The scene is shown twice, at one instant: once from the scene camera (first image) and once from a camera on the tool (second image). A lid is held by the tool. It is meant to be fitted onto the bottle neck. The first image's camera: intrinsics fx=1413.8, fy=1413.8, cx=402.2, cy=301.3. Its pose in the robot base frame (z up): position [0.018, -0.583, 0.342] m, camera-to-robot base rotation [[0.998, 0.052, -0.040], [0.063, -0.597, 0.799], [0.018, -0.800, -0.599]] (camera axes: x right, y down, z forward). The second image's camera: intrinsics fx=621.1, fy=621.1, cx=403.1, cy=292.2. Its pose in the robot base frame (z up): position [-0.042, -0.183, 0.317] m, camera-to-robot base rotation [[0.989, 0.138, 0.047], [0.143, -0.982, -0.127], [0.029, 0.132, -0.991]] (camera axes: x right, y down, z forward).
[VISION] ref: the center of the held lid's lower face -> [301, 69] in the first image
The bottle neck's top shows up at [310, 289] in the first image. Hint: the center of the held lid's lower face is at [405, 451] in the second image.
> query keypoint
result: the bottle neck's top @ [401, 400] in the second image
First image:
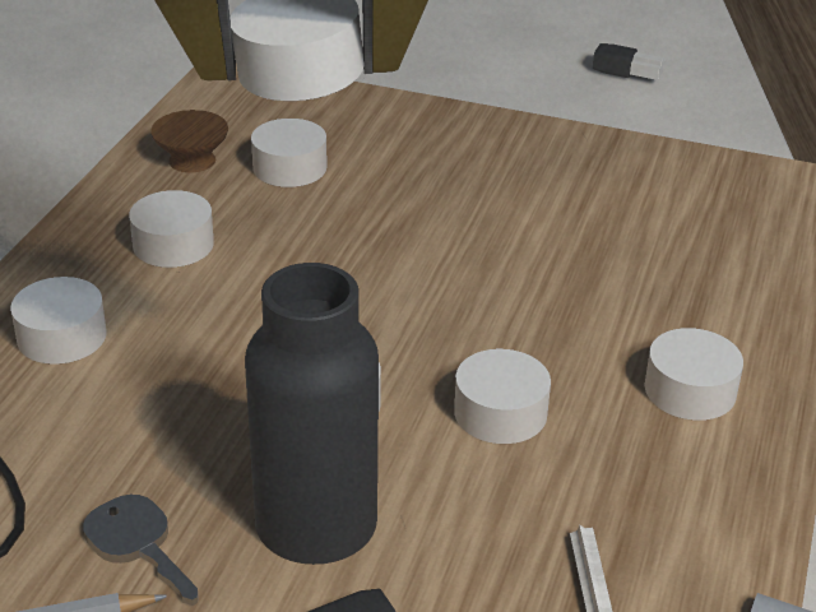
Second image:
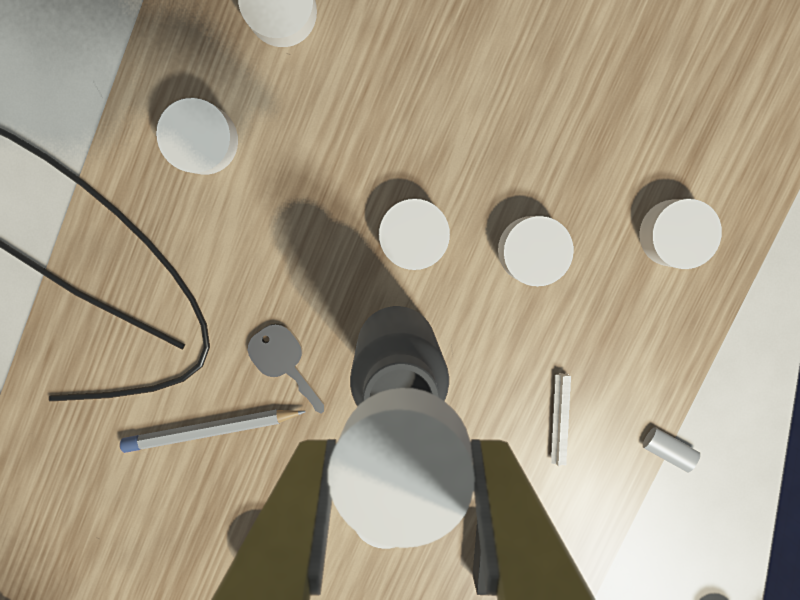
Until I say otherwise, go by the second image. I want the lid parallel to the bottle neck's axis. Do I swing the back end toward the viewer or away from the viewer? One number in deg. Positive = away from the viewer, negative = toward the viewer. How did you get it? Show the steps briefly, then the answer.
If it were straight, the lid would be seen about 22° from end-on
It's seen about 23° from end-on
Its back end leans 23 - 22 = 1° away from the viewer, so its leading end points toward the viewer
=> -1

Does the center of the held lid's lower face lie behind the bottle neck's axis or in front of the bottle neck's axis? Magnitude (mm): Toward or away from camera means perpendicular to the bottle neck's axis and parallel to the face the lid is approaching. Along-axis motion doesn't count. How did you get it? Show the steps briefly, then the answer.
The second image: leading end at [405, 451], bottle neck at [401, 400]
The first image: leading end at [301, 69], bottle neck at [310, 289]
Let g be the gap along the axis, d the offset away from the second image's camera, and s the offset to the right in the second image
s ≈ -0.1 mm
In the second image it looks 12.9 mm out along the axis: 0.3 g + 0.95 d = 12.9
In the first image it looks 59.3 mm out along the axis: 0.81 g - 0.59 d + 0.05 s = 59.3
Solving: g = 67.6 mm, d = -7.8 mm
=> in front, 7.8 mm

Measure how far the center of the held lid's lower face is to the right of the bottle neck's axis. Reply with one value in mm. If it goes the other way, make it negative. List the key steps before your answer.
Leading end at [405, 451], bottle neck at [401, 400]
Gap along the axis ≈ 67.9 mm
Pushed straight on, it lands at [399, 379]
Its miss has a component of 0.2 px to the left
Scale that way ≈ 2.72 px/mm
Offset = 0.2 / 2.72 = 0.1 mm
=> -0.1
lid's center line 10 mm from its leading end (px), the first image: [296, 36]
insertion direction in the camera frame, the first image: [-0.02, 0.80, 0.60]
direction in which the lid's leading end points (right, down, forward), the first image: [0.07, 0.78, 0.62]
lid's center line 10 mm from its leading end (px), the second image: [402, 467]
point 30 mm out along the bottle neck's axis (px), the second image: [403, 429]
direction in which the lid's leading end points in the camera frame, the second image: [0.06, -0.15, 0.99]
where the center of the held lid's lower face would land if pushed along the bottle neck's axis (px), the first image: [307, 274]
